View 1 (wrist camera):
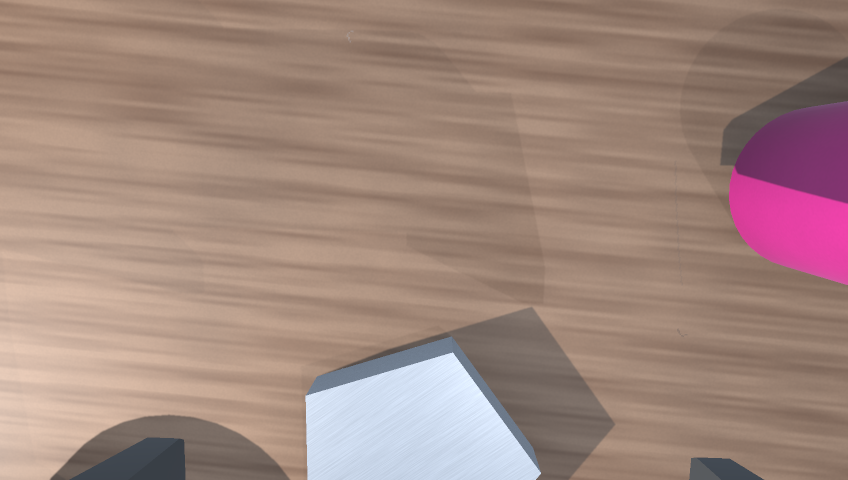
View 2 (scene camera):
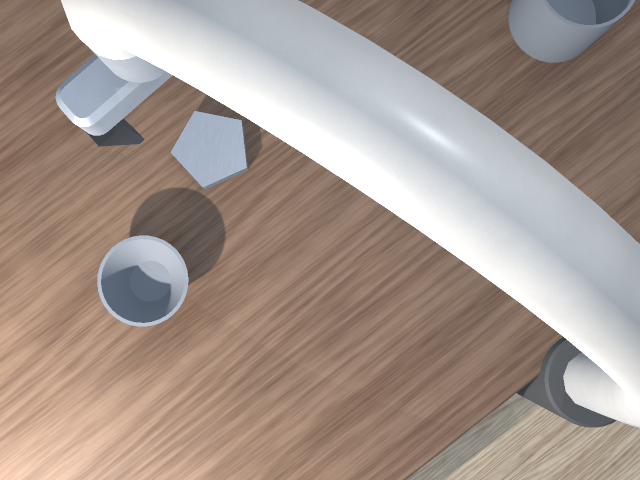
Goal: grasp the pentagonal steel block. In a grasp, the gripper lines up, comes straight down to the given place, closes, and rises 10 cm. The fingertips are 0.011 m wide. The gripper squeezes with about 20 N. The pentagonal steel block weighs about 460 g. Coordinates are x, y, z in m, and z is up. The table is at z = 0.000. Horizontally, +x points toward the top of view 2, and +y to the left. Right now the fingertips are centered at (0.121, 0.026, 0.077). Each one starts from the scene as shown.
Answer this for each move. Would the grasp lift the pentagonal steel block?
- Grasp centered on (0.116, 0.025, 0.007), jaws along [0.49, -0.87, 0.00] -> No
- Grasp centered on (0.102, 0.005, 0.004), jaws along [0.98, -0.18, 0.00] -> No
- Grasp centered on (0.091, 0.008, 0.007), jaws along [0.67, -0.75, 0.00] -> Yes
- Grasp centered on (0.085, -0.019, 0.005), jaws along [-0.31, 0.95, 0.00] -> No
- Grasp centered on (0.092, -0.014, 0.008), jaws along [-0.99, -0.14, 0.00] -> Yes
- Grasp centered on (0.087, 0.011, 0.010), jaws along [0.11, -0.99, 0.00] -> Yes
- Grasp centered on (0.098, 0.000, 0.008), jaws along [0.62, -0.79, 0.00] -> Yes
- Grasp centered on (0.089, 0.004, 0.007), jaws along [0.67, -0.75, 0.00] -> Yes
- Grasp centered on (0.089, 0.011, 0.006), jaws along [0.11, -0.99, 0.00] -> Yes
